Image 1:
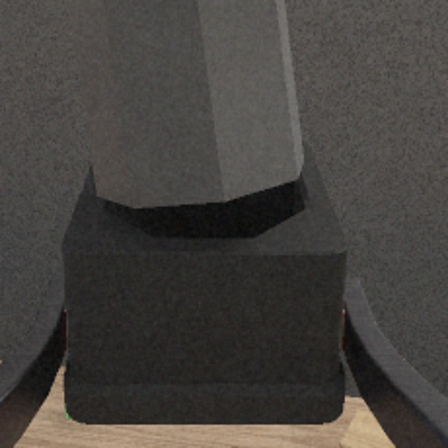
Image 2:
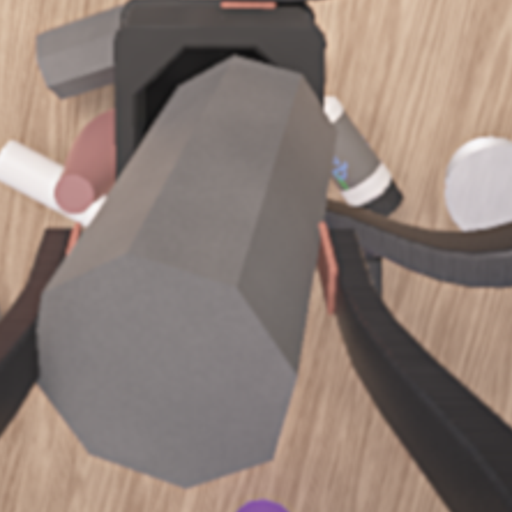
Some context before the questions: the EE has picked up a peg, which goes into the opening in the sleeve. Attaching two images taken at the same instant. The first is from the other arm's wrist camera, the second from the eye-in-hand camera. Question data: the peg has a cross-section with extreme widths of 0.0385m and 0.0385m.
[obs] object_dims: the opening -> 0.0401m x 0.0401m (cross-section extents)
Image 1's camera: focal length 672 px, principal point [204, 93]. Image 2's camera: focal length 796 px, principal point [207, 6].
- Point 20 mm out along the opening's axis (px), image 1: [204, 95]
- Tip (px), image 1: [203, 177]
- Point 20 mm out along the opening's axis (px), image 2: [221, 158]
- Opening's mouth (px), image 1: [204, 185]
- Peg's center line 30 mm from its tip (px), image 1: [182, 25]
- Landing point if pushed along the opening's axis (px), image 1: [203, 202]
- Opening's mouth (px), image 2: [219, 129]
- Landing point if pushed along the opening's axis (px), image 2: [249, 130]
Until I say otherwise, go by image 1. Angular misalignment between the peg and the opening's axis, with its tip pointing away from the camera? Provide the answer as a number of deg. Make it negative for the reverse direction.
-13
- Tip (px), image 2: [250, 137]
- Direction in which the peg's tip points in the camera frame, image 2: [0.22, -0.29, 0.93]
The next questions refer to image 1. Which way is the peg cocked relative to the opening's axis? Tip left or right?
Right
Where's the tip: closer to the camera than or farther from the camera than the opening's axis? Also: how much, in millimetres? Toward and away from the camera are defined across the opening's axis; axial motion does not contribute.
Closer, 7 mm
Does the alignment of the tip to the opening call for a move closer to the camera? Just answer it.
No
